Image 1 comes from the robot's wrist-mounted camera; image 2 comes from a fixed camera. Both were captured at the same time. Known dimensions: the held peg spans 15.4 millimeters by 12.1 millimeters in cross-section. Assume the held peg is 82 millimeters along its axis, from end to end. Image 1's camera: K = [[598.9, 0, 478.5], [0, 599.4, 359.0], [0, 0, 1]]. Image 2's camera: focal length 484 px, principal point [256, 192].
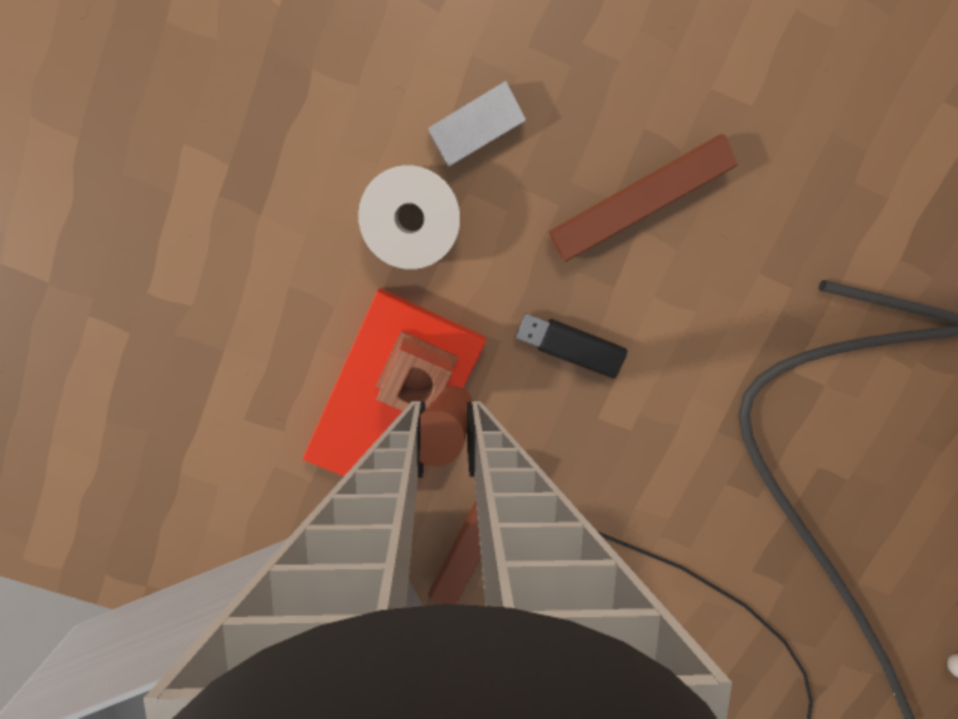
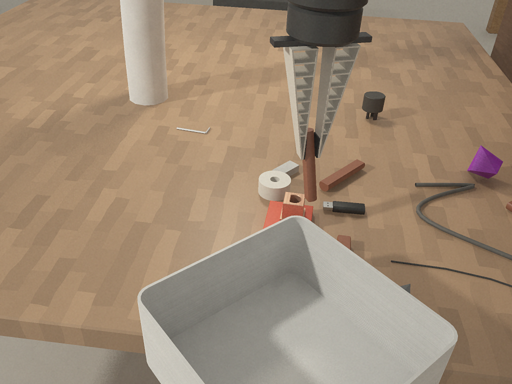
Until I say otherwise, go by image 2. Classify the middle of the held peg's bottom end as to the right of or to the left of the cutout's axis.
Right
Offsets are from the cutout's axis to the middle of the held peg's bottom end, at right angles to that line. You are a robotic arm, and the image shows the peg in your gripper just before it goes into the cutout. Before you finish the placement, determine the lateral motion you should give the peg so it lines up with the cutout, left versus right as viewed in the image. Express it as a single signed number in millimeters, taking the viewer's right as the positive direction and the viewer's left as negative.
-17.9 mm
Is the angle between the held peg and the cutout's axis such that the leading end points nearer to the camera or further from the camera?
Nearer
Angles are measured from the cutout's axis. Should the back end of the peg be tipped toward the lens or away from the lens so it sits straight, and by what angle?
Toward the lens, 10°
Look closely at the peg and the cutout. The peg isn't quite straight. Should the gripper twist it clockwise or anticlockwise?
clockwise
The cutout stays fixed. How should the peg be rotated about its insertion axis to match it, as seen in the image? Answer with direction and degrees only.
clockwise 25 degrees
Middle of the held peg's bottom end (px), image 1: [454, 404]
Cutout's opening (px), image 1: [414, 386]
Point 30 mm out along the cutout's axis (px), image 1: [409, 412]
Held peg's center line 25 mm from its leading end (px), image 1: [450, 412]
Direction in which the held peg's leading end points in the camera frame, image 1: [0.02, -0.04, 1.00]
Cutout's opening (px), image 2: [294, 198]
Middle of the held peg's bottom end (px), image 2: [310, 199]
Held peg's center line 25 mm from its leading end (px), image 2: [309, 178]
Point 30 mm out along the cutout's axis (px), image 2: [296, 176]
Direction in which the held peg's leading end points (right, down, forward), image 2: [0.09, 0.91, 0.41]
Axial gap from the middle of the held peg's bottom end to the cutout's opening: 1.9 mm
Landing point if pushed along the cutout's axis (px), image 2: [310, 200]
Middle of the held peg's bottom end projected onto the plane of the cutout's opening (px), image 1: [454, 402]
